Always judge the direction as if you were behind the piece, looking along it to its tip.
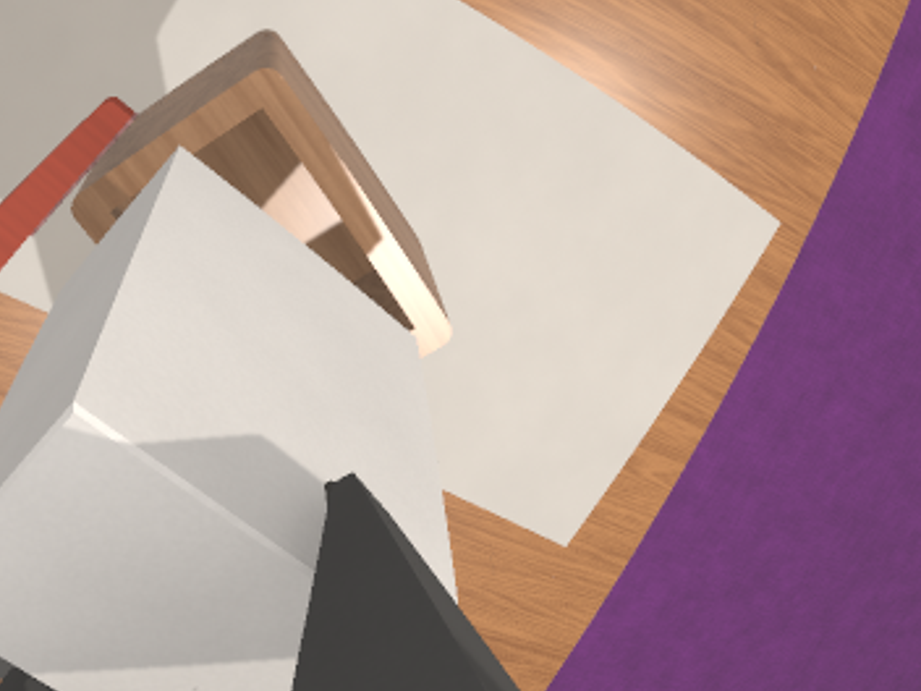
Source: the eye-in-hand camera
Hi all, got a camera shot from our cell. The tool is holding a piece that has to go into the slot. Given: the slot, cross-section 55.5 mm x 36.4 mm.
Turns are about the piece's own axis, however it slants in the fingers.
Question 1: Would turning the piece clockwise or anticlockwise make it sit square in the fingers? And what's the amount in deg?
15° clockwise
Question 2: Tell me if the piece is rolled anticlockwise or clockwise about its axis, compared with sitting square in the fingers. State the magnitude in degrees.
15° anticlockwise
